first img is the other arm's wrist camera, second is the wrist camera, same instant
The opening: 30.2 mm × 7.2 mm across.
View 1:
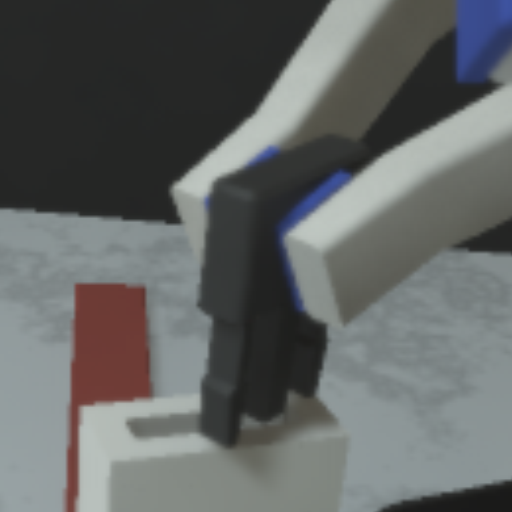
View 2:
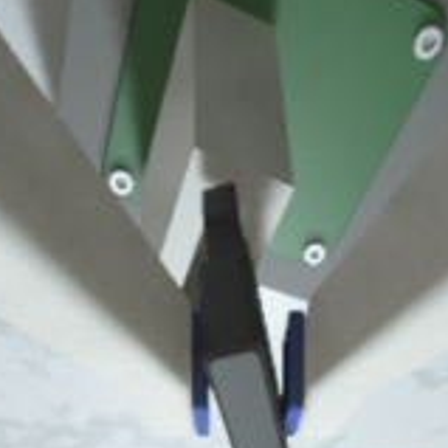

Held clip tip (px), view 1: [259, 413]
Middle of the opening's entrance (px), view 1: [214, 420]
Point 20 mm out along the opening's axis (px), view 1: [223, 313]
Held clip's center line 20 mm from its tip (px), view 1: [274, 306]
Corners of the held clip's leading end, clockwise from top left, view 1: [197, 434], [287, 380], [318, 393], [228, 449]
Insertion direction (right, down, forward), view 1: [-0.05, 0.85, 0.52]
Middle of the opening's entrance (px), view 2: [206, 270]
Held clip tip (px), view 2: [233, 253]
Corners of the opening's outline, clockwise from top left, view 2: [215, 193], [251, 207], [198, 333], [168, 323]
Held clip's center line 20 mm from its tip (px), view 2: [241, 325]
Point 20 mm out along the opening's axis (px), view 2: [207, 341]
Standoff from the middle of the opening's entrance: 2.4 mm
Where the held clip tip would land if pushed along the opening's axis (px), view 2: [233, 245]
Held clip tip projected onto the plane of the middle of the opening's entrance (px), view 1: [258, 425]

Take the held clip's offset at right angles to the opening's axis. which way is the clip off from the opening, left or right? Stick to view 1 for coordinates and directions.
right

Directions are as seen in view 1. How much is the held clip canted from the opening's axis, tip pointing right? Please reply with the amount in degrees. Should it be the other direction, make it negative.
-1.8

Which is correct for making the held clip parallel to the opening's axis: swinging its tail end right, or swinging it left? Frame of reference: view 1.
Left

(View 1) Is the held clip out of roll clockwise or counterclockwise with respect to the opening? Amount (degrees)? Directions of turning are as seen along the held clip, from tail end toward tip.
34.1° counterclockwise

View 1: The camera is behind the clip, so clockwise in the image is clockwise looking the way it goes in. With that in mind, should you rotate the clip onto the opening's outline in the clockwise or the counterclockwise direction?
Rotate it in the clockwise direction.

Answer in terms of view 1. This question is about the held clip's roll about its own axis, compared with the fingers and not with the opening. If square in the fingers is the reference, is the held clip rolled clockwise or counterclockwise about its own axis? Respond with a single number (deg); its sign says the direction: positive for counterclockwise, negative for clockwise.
12.7

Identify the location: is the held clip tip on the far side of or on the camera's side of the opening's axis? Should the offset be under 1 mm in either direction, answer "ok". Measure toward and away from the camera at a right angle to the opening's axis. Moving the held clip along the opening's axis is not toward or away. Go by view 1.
ok

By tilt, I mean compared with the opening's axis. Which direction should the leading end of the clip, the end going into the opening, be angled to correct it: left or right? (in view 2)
right

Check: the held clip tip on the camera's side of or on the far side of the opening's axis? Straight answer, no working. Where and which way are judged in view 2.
Camera's side

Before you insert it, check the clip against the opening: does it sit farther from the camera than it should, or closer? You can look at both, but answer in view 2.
Closer
